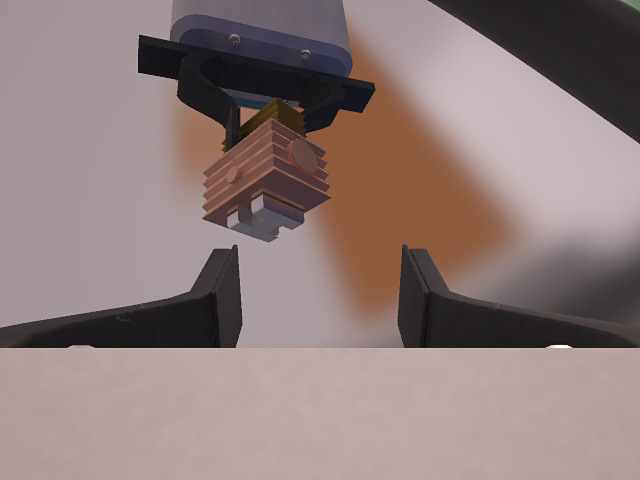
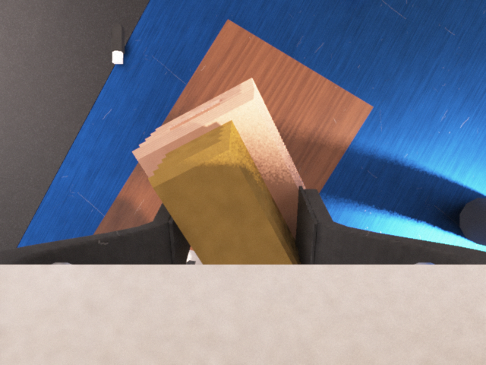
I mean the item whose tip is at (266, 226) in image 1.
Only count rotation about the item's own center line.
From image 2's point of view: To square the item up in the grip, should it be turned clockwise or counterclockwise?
clockwise
